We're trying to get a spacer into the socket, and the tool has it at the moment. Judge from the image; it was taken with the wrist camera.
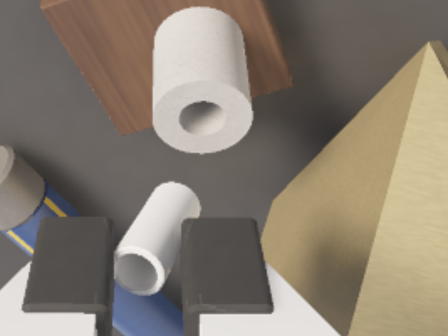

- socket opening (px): (202, 118)
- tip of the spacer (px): (175, 204)
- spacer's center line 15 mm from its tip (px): (139, 266)
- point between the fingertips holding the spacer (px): (148, 239)
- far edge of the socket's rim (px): (202, 135)
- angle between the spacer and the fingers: 20°
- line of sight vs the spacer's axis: 36°
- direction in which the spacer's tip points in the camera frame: [0.33, -0.43, 0.84]
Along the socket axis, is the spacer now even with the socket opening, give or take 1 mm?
no
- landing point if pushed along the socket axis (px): (174, 84)
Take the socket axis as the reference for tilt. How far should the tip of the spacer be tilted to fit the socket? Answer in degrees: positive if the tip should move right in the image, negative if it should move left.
-17°
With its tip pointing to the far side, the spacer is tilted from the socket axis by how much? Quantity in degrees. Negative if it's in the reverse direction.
19
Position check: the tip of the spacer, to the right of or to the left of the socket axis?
left
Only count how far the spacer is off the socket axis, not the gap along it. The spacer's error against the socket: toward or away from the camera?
Toward
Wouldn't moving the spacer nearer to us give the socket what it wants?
No
